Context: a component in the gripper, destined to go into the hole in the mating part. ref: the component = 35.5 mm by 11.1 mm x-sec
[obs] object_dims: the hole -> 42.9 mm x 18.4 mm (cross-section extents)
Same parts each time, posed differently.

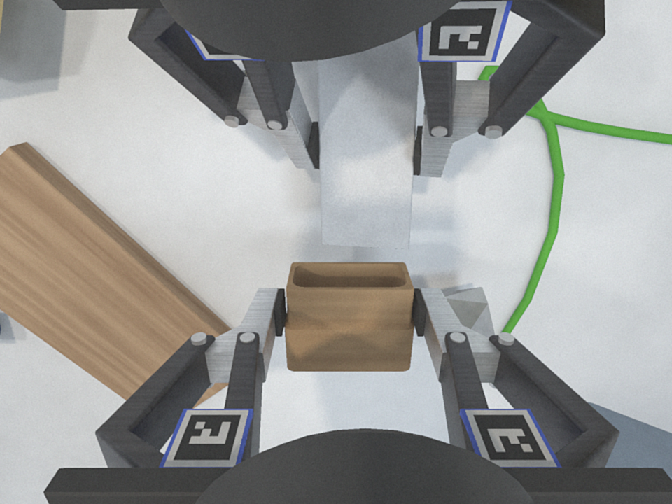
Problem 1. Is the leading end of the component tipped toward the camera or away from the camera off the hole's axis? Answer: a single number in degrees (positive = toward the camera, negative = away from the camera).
6

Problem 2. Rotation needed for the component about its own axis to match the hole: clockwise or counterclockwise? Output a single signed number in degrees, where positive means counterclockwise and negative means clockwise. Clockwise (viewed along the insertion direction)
11

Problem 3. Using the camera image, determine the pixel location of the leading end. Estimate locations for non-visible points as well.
[365, 242]

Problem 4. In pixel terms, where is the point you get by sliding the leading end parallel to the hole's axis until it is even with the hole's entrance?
[365, 257]

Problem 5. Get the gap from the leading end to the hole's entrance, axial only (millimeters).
7

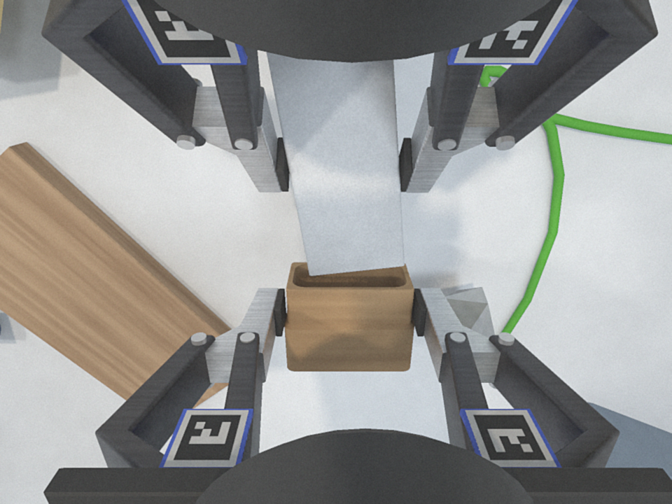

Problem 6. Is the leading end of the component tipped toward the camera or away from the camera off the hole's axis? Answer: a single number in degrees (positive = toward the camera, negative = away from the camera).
-4

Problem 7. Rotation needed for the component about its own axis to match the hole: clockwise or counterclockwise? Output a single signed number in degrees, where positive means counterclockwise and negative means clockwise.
1

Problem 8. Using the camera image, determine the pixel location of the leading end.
[356, 263]

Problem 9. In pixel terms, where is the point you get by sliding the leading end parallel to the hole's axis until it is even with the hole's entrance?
[355, 274]

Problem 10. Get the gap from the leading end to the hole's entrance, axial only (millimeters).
5

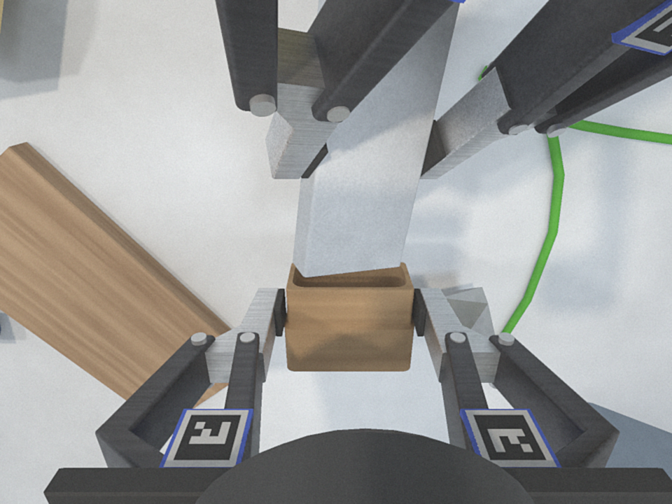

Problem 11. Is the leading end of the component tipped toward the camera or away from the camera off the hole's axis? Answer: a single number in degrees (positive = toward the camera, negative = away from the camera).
0

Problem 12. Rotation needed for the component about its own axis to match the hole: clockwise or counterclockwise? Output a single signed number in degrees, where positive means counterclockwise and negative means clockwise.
-26

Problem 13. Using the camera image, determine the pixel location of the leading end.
[347, 263]

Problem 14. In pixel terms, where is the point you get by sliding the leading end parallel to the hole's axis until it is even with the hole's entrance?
[347, 300]

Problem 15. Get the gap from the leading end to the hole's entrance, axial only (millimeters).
14

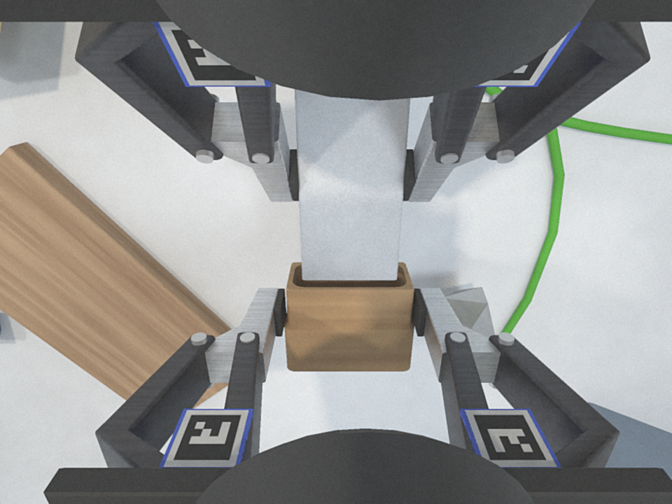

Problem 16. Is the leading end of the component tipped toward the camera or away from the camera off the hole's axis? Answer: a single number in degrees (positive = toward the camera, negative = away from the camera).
0

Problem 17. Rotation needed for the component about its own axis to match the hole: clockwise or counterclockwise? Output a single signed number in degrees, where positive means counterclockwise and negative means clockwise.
0

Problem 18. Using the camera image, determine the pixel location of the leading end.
[349, 273]

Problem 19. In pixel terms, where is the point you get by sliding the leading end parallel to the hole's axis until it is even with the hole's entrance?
[349, 274]

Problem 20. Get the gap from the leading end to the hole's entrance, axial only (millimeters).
1
